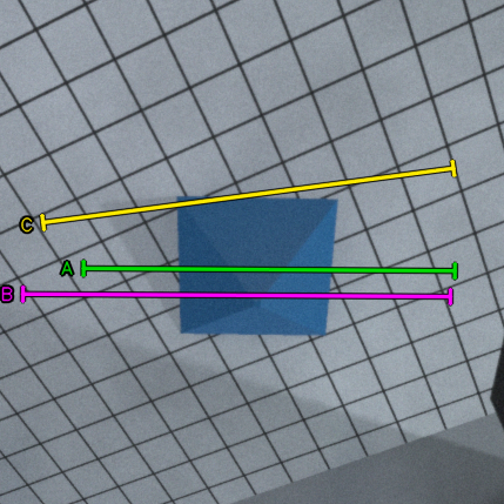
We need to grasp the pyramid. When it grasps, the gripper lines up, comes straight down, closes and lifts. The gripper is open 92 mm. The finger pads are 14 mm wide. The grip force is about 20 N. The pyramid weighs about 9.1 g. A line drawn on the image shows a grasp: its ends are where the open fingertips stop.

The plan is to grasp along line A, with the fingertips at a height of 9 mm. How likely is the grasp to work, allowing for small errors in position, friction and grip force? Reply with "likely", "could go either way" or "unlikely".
unlikely
